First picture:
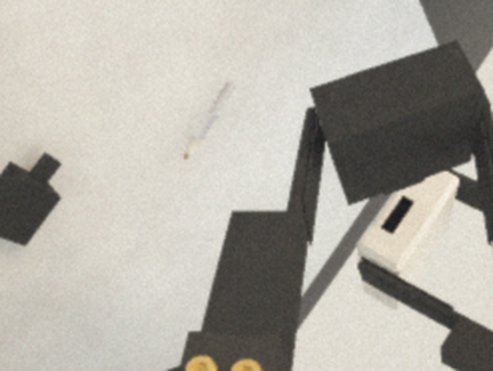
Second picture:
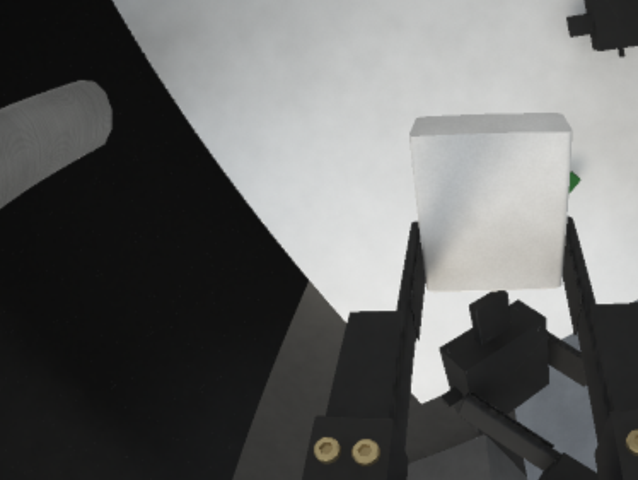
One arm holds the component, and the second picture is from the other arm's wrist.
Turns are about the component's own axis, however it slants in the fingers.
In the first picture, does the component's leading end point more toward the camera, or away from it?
Away
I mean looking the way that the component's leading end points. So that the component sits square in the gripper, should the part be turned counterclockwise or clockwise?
Clockwise
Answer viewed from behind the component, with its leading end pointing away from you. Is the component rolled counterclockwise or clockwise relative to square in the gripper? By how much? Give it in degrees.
Counterclockwise, 20.3°
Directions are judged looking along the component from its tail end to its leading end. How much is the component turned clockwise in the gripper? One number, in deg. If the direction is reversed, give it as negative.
-20.3
